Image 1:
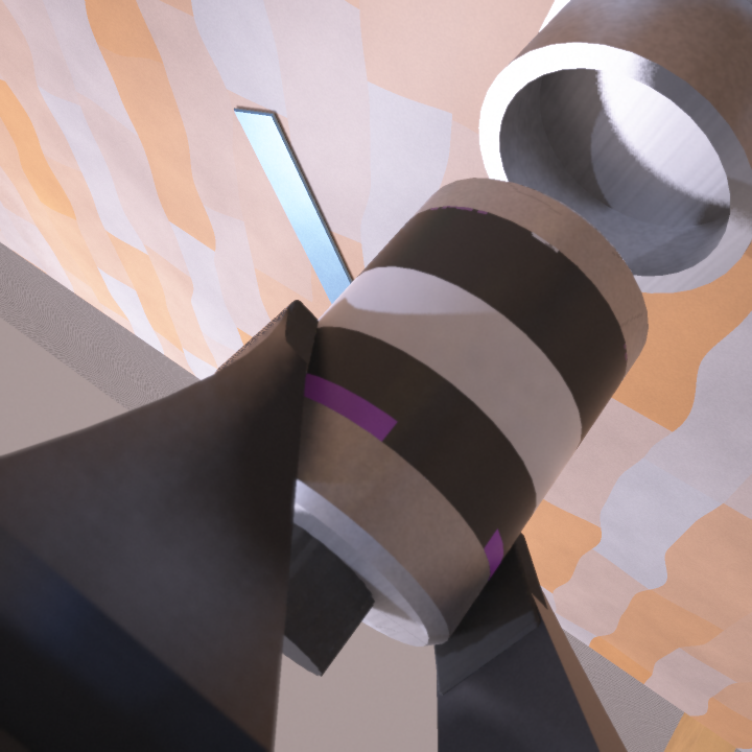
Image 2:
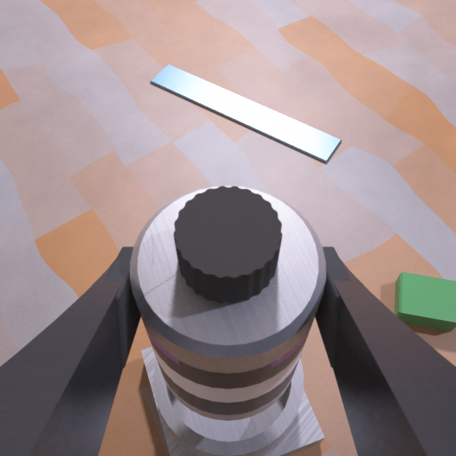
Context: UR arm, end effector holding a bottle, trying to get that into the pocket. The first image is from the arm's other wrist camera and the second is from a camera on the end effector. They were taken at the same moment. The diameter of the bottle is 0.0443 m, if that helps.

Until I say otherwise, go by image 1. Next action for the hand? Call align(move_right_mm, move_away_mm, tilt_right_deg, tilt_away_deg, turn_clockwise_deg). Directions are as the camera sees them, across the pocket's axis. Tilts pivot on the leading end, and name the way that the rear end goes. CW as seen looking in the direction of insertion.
align(-0.3, 0.1, 0, 0, 0)
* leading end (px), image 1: (532, 276)
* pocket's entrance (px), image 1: (605, 181)
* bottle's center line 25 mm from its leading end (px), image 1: (451, 379)
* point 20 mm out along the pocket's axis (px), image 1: (550, 250)
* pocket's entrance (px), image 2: (228, 374)
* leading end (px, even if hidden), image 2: (228, 350)
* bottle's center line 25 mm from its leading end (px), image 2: (228, 320)
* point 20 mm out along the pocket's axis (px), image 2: (228, 356)
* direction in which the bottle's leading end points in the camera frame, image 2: [0.00, 0.54, 0.84]
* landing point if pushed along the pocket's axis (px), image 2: (228, 375)
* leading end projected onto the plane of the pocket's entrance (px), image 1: (607, 181)

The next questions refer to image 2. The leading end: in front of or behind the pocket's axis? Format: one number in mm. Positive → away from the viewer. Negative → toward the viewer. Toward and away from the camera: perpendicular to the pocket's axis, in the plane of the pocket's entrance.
0

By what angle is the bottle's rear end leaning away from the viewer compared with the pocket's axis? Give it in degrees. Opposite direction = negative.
0
